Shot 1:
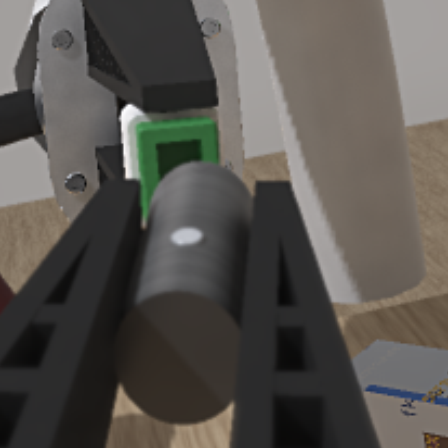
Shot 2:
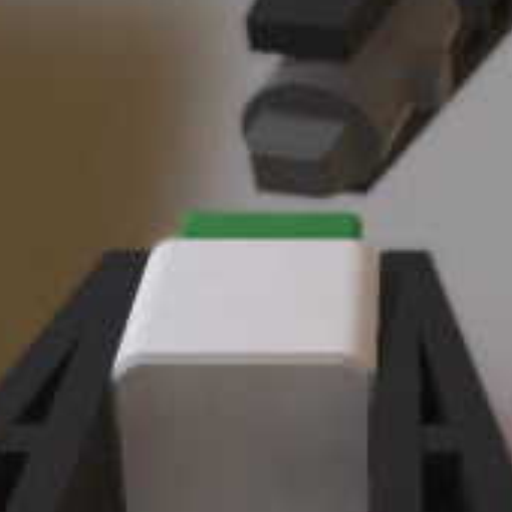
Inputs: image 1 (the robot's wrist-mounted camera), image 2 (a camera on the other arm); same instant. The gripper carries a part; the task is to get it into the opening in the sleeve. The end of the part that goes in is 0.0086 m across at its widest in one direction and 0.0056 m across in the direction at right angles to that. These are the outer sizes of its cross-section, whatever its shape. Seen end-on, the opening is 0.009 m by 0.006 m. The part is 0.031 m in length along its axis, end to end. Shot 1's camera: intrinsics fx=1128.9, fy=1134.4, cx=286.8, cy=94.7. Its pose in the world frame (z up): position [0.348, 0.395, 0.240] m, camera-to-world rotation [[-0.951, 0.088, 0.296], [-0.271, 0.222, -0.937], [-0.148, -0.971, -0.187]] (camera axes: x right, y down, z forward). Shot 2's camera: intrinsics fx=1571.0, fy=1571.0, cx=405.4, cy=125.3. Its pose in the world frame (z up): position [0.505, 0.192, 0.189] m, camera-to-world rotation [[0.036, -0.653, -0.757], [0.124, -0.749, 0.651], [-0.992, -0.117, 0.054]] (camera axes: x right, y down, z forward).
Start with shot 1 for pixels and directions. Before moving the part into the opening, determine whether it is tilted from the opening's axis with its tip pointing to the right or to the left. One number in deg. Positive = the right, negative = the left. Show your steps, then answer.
Tip at [207, 193]
30 mm back along its center line: [181, 349]
If it were straight, that would be at [244, 244]
The difference has a component of 60.0 px to the left
At about 11.26 px/mm, that's 60.0 / 11.26 = 5.3 mm
Its rear end leans asin(5.3 / 30) = 10° that way, so its tip points to the right
So: +10
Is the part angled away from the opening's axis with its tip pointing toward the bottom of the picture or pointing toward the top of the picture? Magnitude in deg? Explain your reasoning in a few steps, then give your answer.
Tip at [207, 193]
30 mm back along its center line: [181, 349]
If it were straight, that would be at [244, 244]
The difference has a component of 108.0 px toward the bottom of the picture
At about 11.19 px/mm, that's 108.0 / 11.19 = 9.7 mm
Its rear end leans asin(9.7 / 30) = 19° that way, so its tip points toward the top of the picture
So: Up, 19 degrees
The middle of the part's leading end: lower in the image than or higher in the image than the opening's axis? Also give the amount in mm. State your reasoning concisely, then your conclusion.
Tip at [207, 193], opening at [181, 175]
Gap along the axis ≈ 20.9 mm
Pushed straight in, it lands at [191, 169]
Its miss has a component of 5.4 px toward the top of the picture
Scale that way ≈ 7.57 px/mm
Offset = 5.4 / 7.57 = 0.7 mm
So: Higher, 0.7 mm
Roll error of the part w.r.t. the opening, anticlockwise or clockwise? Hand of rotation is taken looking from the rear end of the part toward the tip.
Clockwise
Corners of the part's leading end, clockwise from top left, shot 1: [188, 167], [226, 167], [226, 218], [189, 218]
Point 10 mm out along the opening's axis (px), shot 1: [188, 185]
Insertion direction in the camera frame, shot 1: [-0.18, -0.07, 0.98]
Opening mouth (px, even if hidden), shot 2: [274, 272]
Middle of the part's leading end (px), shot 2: [286, 176]
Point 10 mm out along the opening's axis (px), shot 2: [283, 215]
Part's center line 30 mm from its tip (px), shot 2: [391, 13]
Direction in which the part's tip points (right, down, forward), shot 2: [-0.31, 0.54, -0.78]
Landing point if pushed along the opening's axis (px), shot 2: [267, 287]
